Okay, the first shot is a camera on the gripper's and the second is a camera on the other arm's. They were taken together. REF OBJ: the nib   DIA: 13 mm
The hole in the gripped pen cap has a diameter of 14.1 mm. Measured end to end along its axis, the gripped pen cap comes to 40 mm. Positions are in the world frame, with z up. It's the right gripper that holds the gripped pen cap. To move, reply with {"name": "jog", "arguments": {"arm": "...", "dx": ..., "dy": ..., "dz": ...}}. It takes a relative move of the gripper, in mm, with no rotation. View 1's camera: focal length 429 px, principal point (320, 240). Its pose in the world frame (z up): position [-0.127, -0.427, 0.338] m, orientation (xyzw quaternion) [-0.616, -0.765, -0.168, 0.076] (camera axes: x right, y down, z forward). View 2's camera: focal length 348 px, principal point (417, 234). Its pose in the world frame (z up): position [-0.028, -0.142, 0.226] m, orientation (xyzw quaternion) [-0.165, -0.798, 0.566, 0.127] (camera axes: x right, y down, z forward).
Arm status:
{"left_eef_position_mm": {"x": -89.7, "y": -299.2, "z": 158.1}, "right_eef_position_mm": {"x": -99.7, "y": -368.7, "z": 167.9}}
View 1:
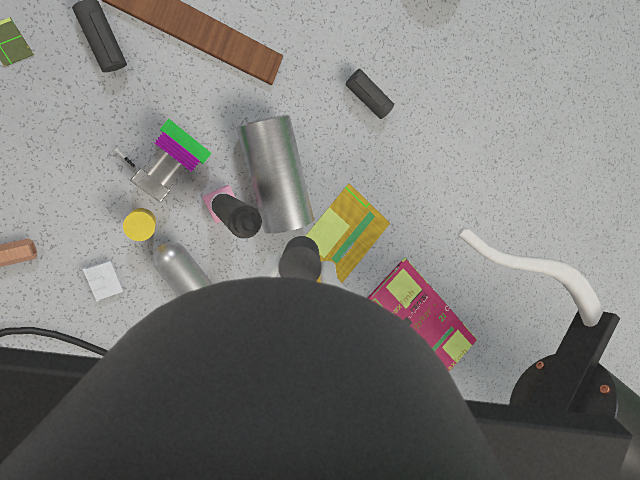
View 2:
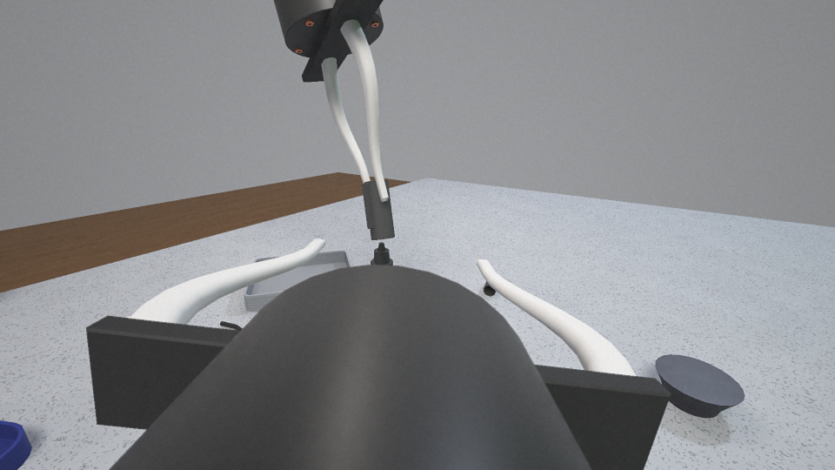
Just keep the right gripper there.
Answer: {"name": "jog", "arguments": {"arm": "right", "dx": 0.0, "dy": 0.0, "dz": 0.0}}

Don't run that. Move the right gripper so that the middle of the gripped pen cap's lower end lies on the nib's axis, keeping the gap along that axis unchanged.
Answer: {"name": "jog", "arguments": {"arm": "right", "dx": -6.7, "dy": -24.8, "dz": 0.0}}
